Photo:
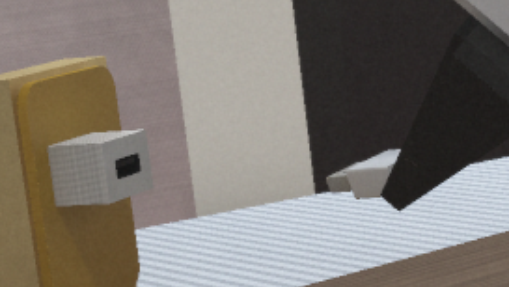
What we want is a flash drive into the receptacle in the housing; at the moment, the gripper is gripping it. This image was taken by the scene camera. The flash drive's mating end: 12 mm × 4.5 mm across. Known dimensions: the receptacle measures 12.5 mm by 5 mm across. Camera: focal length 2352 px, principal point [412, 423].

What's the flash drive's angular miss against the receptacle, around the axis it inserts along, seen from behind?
10 degrees counterclockwise

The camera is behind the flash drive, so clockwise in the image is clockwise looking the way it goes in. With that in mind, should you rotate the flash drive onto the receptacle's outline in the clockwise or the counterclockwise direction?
Rotate it in the clockwise direction.

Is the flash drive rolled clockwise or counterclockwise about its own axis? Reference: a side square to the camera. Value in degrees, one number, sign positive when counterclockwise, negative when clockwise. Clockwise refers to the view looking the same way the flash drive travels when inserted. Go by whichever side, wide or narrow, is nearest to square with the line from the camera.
+16

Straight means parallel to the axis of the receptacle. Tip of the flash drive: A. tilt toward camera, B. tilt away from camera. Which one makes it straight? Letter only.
A

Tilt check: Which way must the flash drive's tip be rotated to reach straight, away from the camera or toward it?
The tip must be rotated 30° toward the camera.

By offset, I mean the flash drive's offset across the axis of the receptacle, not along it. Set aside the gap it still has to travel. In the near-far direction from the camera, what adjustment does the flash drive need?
Move it nearer the camera.

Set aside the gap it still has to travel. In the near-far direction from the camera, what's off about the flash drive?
It's too far from the camera.

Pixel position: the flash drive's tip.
[344, 177]

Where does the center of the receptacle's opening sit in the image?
[128, 166]

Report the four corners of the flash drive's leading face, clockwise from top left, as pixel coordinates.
[324, 178], [358, 161], [363, 177], [330, 193]

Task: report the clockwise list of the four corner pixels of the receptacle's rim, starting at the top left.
[114, 160], [138, 152], [141, 171], [117, 179]

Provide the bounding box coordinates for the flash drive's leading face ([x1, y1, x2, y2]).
[324, 161, 363, 193]

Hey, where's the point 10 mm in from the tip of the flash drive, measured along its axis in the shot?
[366, 175]

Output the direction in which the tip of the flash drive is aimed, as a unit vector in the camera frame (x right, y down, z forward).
[-0.60, -0.02, 0.80]

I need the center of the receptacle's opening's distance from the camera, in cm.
61.7 cm

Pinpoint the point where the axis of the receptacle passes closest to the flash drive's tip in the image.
[272, 158]

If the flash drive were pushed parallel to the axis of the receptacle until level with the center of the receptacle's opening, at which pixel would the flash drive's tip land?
[207, 184]
